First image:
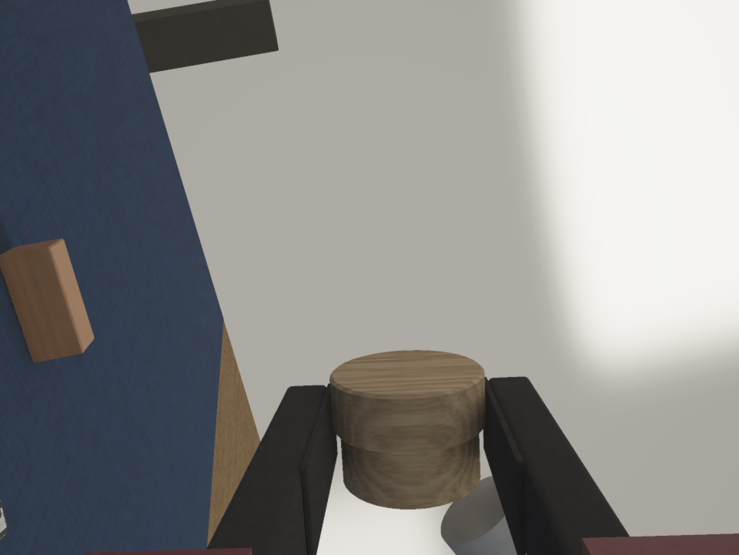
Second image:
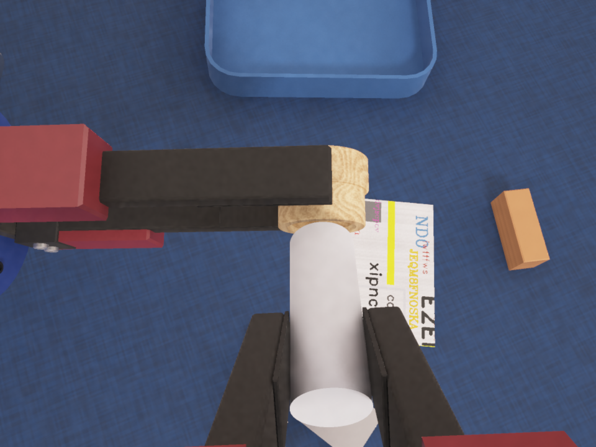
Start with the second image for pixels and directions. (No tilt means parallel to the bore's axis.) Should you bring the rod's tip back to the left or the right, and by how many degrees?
The right, 1.8°

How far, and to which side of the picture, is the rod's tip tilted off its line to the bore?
1.8° to the left

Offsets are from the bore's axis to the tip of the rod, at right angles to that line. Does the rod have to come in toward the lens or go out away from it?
out

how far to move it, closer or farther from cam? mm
farther, 14.1 mm

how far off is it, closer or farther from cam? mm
closer, 14.1 mm

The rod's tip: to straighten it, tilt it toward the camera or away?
Toward, by 34.2°.
